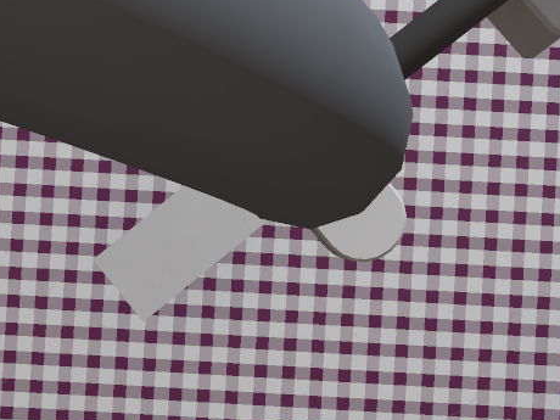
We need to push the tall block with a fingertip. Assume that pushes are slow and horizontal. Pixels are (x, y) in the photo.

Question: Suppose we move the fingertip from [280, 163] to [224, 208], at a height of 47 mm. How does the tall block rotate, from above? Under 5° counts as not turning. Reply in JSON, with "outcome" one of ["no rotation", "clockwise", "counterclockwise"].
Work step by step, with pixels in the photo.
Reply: In the photo, it goes mostly left.
The center of mass is at [182, 239].
The push's line passes through the center of mass.
Pushing left, through the center of mass, slides it with almost no turn.
Answer: {"outcome": "no rotation"}
